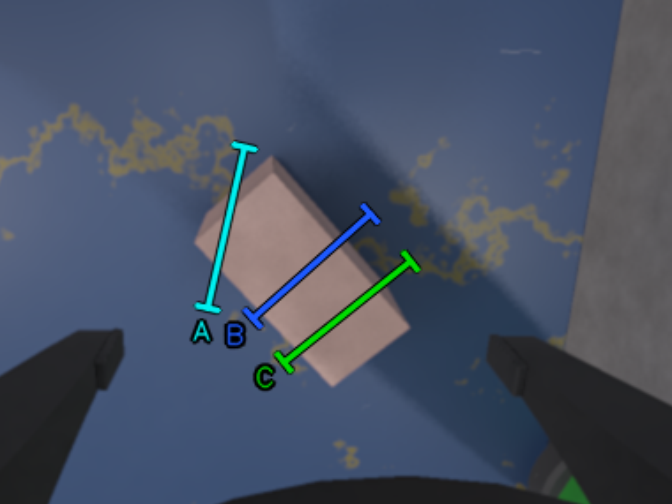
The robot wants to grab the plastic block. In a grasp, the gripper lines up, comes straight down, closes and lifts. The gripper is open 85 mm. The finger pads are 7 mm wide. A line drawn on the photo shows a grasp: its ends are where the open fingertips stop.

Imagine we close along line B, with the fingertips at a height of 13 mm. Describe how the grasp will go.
It's held firmly, and lifts cleanly.
